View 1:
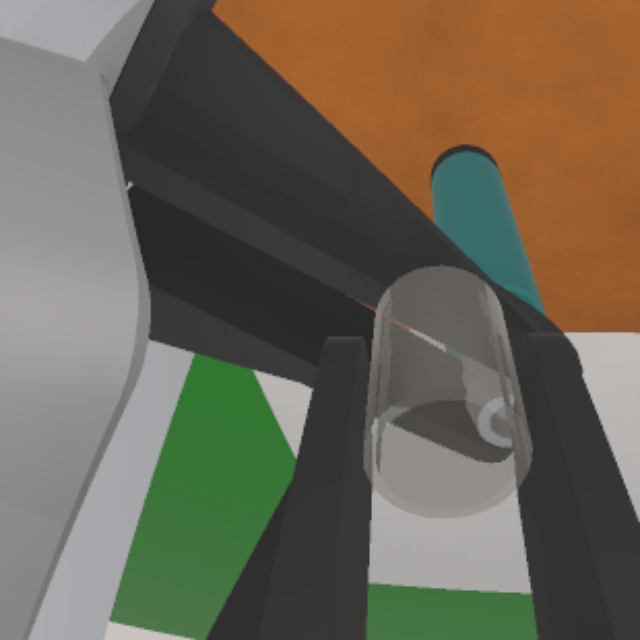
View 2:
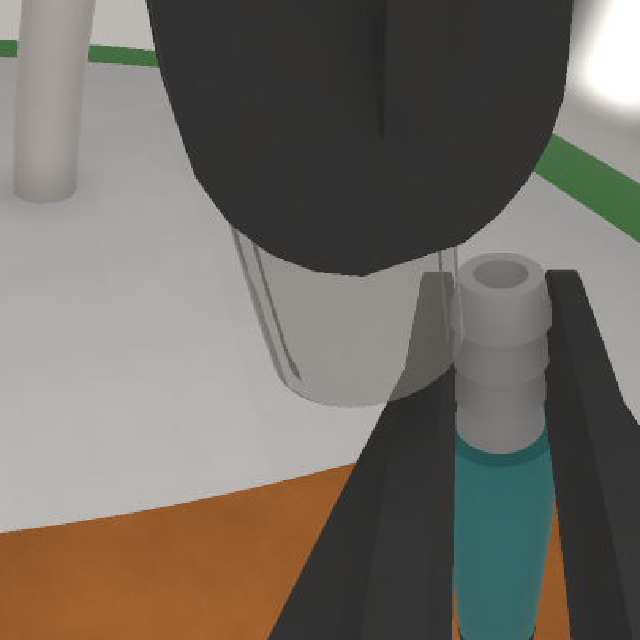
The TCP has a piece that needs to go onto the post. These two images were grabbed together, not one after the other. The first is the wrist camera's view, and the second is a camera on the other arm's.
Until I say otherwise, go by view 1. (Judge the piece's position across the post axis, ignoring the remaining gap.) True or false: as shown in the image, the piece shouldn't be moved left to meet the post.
True
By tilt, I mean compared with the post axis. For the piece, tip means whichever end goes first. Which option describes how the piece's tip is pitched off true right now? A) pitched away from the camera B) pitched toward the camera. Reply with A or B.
A
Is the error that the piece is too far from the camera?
No
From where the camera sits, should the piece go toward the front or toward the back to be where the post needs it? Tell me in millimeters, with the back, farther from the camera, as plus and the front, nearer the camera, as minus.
+25.6 mm
